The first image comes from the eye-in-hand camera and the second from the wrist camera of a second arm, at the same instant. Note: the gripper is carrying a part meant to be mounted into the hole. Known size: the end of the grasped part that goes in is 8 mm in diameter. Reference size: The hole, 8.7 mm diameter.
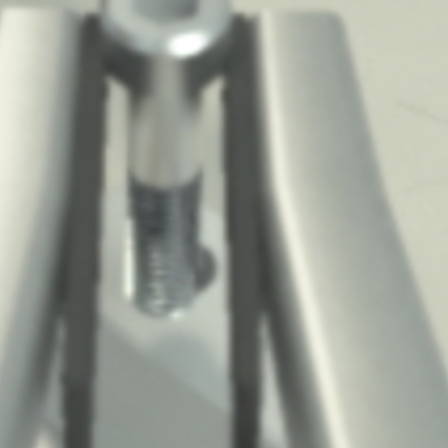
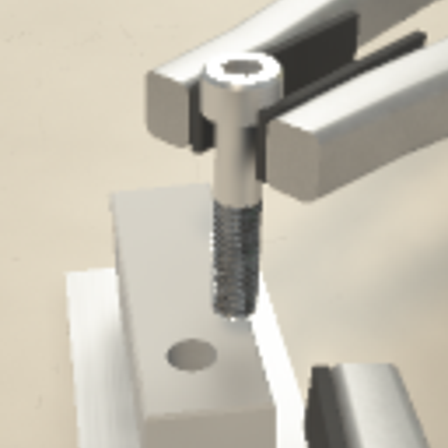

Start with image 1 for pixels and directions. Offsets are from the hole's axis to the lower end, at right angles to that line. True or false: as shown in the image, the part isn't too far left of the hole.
False

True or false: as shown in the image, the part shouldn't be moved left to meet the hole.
True

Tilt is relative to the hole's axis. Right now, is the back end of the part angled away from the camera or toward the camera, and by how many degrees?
Toward the camera, 2 degrees

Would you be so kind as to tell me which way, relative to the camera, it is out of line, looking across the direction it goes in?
Toward the camera

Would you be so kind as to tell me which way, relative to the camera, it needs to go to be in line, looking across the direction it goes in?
Away from the camera
